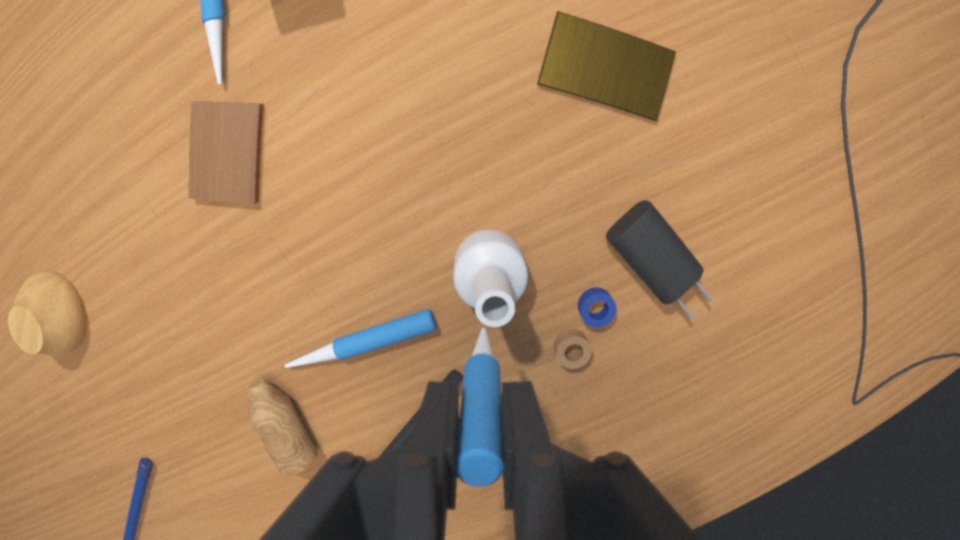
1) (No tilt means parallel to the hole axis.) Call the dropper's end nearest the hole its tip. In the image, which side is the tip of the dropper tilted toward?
Right

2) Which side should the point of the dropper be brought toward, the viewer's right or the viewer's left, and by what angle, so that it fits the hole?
The viewer's left, 2°

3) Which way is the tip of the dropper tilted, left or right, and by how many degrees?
Right, 2 degrees

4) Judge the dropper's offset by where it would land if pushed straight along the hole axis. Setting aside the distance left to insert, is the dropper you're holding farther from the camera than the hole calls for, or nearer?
Farther

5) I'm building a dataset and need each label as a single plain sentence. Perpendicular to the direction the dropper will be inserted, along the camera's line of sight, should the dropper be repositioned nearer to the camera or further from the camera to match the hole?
It should be repositioned nearer to the camera.

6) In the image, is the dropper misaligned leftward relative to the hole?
Yes

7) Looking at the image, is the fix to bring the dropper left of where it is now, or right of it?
The fix is to bring it right.

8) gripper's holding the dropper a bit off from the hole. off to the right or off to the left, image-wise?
to the left
